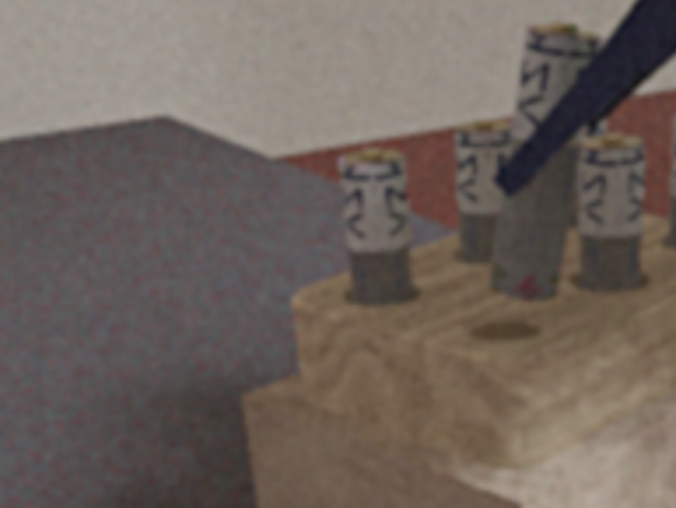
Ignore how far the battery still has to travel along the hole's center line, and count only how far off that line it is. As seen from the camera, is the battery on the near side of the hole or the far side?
near
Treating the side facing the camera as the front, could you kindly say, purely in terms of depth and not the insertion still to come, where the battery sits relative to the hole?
In front of it
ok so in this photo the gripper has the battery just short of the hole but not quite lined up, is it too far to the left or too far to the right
too far to the right
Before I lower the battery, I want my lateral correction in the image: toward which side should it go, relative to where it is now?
The left.
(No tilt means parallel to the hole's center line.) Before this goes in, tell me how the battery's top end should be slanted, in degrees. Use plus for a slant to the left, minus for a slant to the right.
+9.6°
